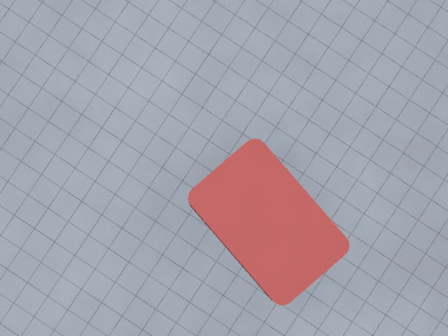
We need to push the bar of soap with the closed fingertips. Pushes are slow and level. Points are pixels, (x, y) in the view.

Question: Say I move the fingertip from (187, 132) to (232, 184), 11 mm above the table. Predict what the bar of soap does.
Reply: It slides along with almost no turn.
